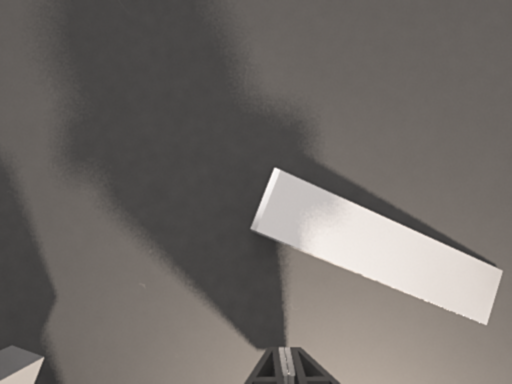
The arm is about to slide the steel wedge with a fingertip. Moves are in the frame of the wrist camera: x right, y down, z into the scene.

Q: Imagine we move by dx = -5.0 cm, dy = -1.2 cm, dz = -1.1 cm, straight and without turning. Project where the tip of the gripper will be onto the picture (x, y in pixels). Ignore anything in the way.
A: (135, 349)

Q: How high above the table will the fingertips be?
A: 2.6 cm

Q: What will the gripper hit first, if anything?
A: Nothing

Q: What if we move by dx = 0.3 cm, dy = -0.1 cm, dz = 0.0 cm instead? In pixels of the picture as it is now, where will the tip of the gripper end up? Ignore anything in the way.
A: (293, 366)

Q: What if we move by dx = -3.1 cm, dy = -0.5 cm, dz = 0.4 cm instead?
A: (198, 349)
